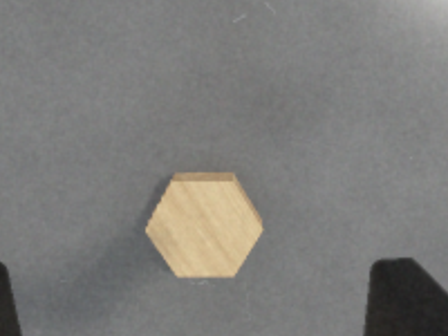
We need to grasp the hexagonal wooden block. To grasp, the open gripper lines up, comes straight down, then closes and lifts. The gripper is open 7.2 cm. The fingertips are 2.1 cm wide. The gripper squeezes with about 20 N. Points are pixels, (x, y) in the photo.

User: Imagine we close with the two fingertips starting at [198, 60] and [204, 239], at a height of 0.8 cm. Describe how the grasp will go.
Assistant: A finger hits the hexagonal wooden block on the way in.
